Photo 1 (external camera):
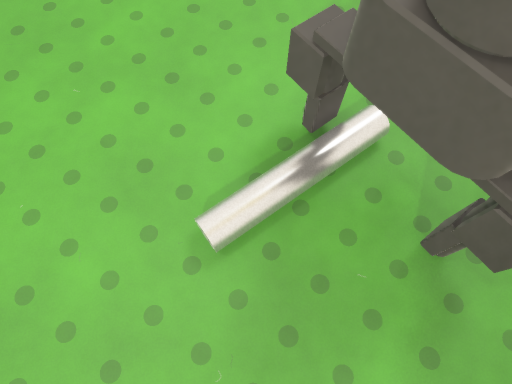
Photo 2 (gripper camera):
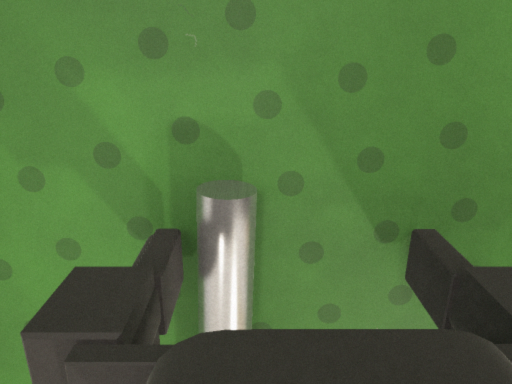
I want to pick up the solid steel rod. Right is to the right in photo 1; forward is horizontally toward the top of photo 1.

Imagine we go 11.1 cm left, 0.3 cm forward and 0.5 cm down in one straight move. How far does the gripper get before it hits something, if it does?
About 9.4 cm
